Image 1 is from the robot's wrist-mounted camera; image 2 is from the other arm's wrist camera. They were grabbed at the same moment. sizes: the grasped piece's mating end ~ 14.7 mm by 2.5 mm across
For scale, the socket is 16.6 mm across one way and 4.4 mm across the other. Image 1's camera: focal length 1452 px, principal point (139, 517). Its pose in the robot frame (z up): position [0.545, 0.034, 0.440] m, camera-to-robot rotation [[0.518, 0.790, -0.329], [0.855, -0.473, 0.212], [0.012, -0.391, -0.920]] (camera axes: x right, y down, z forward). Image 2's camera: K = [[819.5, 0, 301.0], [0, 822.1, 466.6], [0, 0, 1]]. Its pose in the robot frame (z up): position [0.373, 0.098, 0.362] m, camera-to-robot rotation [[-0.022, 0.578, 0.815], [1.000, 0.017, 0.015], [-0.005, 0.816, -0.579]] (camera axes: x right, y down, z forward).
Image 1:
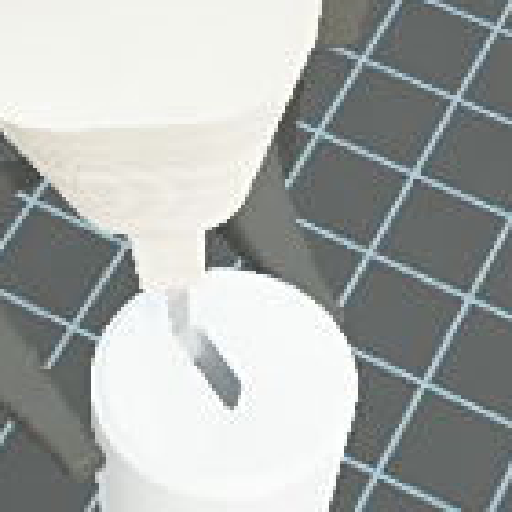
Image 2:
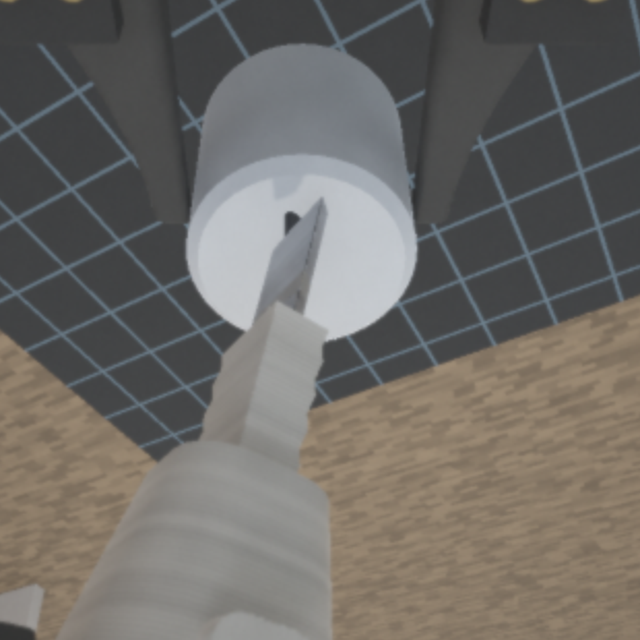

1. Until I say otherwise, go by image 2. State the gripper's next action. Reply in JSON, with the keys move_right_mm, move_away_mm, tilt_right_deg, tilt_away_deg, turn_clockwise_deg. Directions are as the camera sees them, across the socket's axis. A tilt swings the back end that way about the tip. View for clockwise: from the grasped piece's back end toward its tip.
{"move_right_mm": -1.0, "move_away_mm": 9.4, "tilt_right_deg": 11, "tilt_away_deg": -8, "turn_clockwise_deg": -31}
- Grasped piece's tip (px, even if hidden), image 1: (181, 291)
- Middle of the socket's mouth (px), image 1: (210, 362)
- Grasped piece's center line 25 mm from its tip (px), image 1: (170, 220)
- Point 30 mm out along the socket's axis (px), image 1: (219, 238)
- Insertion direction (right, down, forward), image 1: [0.00, 0.42, 0.91]
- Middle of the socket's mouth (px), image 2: (296, 254)
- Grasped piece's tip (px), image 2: (303, 227)
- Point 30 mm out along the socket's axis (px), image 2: (296, 388)
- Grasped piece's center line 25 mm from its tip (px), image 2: (269, 358)
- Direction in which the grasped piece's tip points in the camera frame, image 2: [0.19, -0.86, 0.48]
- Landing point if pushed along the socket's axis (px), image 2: (303, 205)
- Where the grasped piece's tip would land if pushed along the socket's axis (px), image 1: (180, 312)
